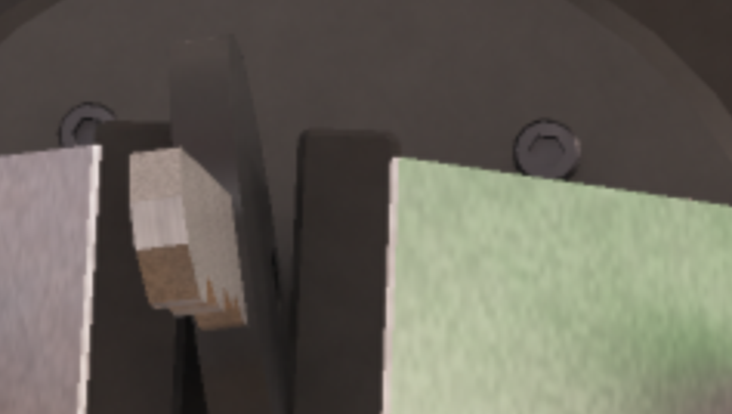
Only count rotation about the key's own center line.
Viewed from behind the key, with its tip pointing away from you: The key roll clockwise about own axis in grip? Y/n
yes
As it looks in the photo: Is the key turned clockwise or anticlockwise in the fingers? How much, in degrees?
9.8° anticlockwise
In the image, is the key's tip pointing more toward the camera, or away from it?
toward
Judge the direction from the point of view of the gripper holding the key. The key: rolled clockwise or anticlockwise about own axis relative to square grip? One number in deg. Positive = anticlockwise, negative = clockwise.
-9.8
